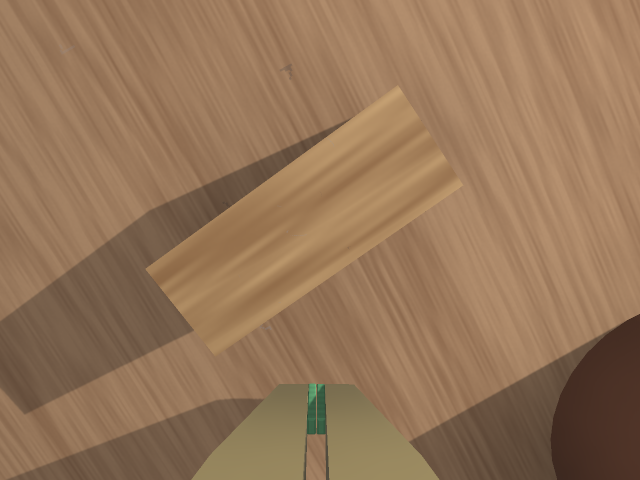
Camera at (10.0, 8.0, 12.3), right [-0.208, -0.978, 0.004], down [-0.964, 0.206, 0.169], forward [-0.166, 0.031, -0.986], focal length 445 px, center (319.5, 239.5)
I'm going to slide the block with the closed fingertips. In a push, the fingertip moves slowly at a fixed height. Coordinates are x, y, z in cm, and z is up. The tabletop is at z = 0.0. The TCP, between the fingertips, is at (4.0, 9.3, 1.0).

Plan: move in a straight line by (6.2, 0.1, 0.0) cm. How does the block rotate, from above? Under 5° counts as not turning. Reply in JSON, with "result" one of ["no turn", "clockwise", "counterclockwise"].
{"result": "clockwise"}

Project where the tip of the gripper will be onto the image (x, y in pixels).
(262, 167)

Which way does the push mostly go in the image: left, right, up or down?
up

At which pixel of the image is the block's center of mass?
(304, 217)
